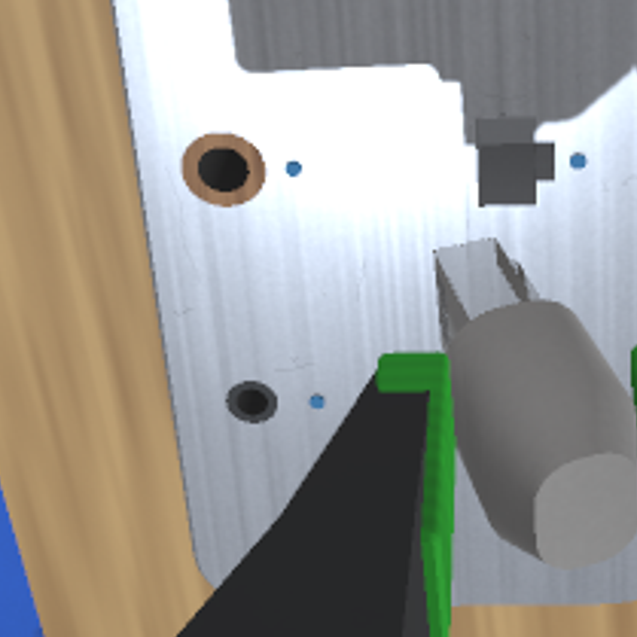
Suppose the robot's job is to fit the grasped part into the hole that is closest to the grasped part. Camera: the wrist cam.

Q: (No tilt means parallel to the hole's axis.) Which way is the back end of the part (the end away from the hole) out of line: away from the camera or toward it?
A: Toward it
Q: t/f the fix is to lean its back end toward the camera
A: false
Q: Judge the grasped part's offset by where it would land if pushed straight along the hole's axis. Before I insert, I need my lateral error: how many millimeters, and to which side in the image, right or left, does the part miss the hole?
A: 4 mm, left
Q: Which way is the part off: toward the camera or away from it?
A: Away from the camera, 1 mm.
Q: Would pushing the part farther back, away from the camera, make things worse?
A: Yes
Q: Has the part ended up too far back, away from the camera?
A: Yes
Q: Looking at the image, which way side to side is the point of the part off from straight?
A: Left
